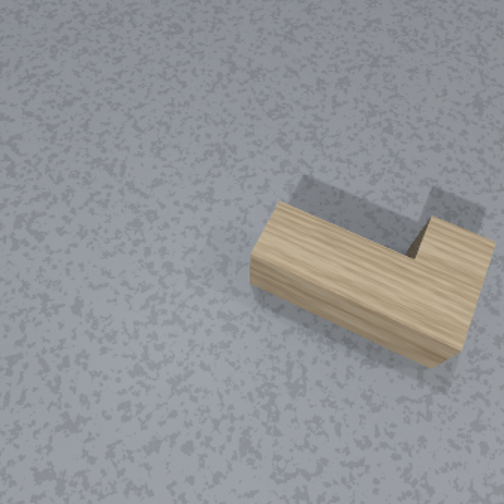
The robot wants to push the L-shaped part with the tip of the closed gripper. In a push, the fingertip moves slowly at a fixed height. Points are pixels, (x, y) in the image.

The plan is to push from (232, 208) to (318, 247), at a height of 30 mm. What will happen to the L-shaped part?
It slides along with almost no turn.
